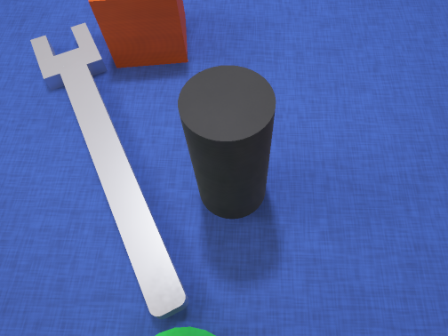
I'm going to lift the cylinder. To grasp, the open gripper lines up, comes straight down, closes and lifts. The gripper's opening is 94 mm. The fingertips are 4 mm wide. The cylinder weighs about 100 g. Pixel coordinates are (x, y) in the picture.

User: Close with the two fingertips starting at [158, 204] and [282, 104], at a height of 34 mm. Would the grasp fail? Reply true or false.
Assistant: false
